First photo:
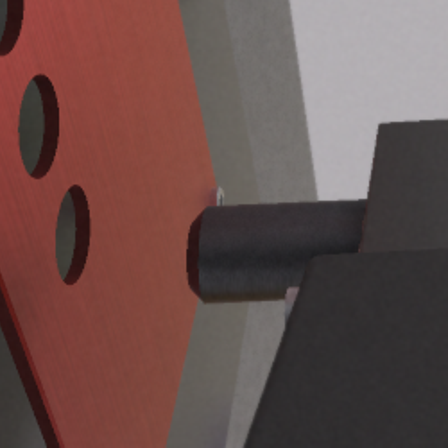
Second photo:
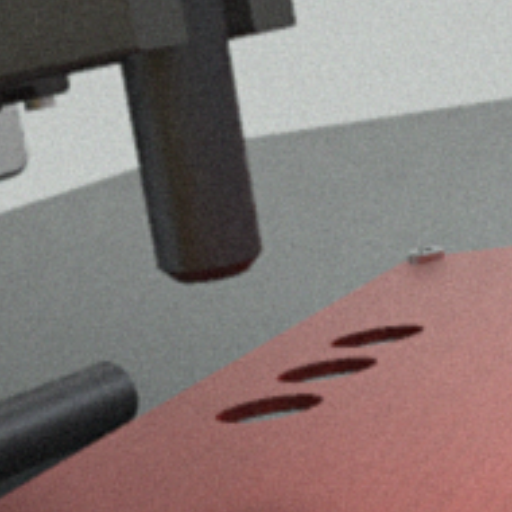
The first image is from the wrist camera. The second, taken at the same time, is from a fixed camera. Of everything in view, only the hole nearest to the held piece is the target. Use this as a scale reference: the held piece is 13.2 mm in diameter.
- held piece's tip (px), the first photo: x=192, y=254
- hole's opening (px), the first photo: x=73, y=234
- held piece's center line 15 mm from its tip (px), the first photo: x=298, y=250
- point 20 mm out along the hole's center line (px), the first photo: x=211, y=227
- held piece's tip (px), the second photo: x=212, y=274
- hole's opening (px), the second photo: x=269, y=408
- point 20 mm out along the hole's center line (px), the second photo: x=240, y=250
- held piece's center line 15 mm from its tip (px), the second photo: x=191, y=152
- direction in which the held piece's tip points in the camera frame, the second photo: [0.15, 0.92, 0.35]
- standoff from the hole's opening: 18 mm
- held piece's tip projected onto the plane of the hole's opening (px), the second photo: x=238, y=413
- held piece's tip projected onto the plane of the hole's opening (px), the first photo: x=68, y=261
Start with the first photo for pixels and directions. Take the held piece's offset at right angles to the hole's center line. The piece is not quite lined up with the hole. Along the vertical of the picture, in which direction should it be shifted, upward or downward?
Upward
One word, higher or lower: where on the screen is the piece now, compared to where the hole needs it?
lower
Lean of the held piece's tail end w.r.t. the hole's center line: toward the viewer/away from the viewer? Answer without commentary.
away
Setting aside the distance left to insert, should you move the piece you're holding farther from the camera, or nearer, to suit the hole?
Farther
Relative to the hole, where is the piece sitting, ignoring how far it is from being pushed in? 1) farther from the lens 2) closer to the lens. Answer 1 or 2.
2
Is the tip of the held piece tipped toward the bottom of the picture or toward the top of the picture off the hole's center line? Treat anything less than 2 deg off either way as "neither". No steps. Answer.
neither
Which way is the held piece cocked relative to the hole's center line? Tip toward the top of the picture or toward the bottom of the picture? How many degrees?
0 deg
